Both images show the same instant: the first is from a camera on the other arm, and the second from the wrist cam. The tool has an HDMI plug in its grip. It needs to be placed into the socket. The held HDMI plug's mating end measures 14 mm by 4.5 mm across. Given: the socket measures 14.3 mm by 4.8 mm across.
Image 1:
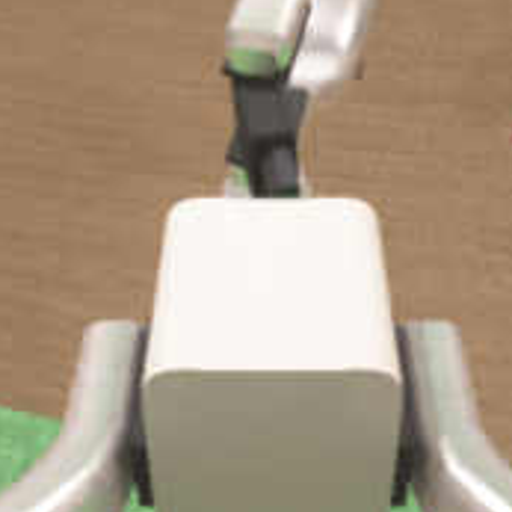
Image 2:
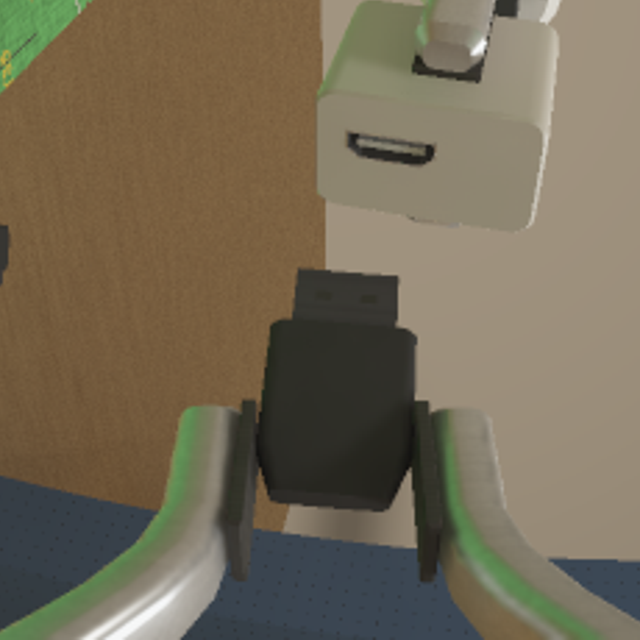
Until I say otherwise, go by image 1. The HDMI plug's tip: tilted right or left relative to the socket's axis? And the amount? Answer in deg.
11° right

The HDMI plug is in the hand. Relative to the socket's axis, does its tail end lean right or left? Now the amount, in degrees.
11° left

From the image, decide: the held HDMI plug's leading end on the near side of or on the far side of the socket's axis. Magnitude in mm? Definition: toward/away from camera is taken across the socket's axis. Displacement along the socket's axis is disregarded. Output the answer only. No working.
0.0 mm

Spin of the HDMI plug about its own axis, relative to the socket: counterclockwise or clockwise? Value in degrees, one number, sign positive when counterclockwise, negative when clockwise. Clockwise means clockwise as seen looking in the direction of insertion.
-4

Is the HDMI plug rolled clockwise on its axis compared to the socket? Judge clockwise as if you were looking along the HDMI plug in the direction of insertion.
yes

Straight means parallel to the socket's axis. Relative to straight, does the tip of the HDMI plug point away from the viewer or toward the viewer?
away

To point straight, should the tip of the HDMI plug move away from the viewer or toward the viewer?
toward
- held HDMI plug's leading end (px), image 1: [287, 217]
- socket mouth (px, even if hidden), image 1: [289, 349]
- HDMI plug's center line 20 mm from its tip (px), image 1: [263, 133]
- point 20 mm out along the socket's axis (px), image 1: [287, 256]
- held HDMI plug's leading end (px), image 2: [347, 279]
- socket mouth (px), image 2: [390, 150]
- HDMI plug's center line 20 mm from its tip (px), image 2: [337, 408]
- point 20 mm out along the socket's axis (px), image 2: [362, 234]
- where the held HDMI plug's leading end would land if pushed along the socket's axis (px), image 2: [390, 149]
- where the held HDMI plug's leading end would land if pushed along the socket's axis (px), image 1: [290, 349]
